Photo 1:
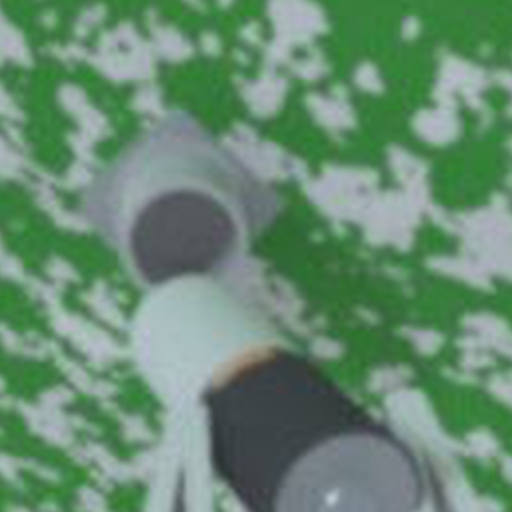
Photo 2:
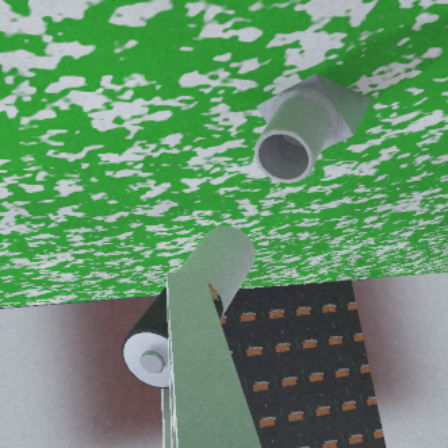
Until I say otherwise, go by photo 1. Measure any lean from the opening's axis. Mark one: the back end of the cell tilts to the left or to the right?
right
